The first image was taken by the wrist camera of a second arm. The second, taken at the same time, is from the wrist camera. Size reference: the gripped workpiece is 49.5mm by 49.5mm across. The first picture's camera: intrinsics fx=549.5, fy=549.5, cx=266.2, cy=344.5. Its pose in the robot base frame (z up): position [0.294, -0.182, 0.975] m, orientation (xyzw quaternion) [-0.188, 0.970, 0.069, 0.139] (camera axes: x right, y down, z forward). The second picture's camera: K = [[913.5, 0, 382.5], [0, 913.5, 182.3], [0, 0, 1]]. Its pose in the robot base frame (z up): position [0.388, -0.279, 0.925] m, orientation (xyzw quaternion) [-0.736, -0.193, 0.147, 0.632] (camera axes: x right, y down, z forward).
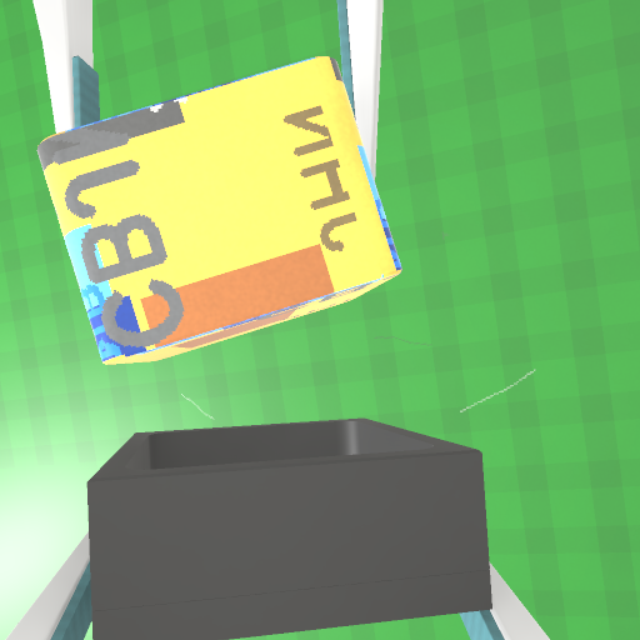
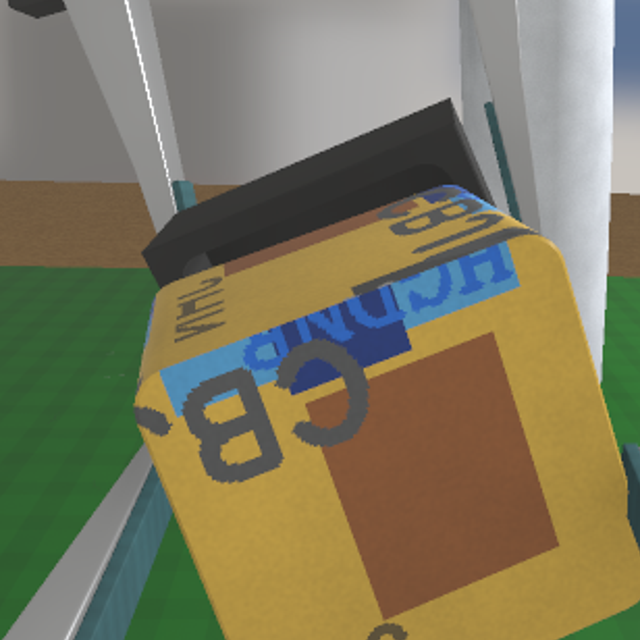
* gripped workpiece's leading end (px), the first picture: (254, 325)
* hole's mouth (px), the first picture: (267, 439)
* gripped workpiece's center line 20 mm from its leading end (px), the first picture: (223, 228)
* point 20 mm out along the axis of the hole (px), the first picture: (262, 338)
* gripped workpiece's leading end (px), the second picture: (360, 383)
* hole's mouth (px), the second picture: (364, 337)
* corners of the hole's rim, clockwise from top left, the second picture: (172, 265), (441, 154), (550, 407), (295, 501)
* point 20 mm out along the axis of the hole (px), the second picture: (356, 392)
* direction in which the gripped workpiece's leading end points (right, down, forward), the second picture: [-0.19, -0.16, 0.97]
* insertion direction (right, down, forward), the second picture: [0.04, -0.26, 0.96]
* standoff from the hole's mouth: 22.5 mm
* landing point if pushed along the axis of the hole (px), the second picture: (368, 322)
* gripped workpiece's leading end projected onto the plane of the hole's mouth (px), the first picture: (260, 441)
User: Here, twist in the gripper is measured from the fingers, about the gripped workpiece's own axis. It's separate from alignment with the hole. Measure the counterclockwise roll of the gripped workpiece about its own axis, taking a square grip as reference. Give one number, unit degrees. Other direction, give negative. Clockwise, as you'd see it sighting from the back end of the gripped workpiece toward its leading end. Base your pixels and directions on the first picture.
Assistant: 18
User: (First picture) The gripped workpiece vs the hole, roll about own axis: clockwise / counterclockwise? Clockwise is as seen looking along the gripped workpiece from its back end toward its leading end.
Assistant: clockwise
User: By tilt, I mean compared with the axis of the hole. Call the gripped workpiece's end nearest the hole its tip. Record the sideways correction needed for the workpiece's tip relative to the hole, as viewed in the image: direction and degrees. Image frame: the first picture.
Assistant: Left, 14°
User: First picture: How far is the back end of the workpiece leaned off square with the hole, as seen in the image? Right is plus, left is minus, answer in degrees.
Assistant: -14°
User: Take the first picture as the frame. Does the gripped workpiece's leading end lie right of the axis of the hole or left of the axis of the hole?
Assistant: left
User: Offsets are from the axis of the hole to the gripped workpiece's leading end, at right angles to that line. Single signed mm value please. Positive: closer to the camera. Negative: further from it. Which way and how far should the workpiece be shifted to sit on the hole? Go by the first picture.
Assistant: -2.5
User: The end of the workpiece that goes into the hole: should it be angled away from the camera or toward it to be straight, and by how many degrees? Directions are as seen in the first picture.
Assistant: Toward the camera, 2°
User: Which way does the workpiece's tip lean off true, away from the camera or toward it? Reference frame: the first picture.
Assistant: Away
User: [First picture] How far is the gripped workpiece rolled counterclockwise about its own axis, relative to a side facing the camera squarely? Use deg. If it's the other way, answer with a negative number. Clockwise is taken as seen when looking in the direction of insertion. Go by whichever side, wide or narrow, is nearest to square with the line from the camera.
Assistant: 1
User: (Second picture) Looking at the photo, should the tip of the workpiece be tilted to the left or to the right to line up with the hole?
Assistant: To the right.
